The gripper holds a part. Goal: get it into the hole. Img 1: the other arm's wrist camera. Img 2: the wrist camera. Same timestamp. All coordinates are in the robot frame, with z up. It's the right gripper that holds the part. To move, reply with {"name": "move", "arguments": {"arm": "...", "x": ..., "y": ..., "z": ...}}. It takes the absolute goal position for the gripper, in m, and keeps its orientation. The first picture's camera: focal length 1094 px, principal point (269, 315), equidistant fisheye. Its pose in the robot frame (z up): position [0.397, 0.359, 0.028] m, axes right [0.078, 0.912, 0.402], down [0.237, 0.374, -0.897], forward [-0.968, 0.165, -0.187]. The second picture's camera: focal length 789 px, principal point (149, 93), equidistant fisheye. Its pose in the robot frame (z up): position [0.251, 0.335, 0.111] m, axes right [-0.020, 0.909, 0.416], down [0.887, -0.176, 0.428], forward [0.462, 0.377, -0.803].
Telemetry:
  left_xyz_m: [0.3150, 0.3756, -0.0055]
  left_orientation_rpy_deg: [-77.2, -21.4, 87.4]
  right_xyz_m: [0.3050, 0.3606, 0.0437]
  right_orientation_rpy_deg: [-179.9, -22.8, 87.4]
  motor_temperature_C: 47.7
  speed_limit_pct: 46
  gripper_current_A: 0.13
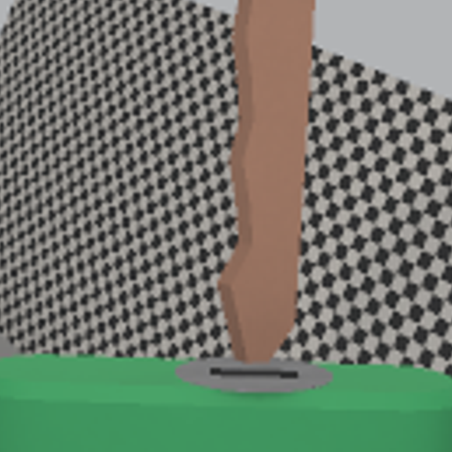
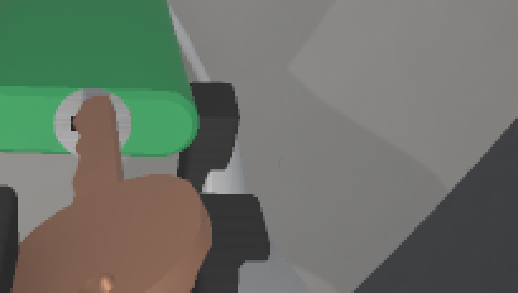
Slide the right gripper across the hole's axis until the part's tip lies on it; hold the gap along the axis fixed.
{"name": "move", "arguments": {"arm": "right", "x": 0.3086, "y": 0.3605, "z": 0.0439}}
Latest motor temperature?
47.7 C
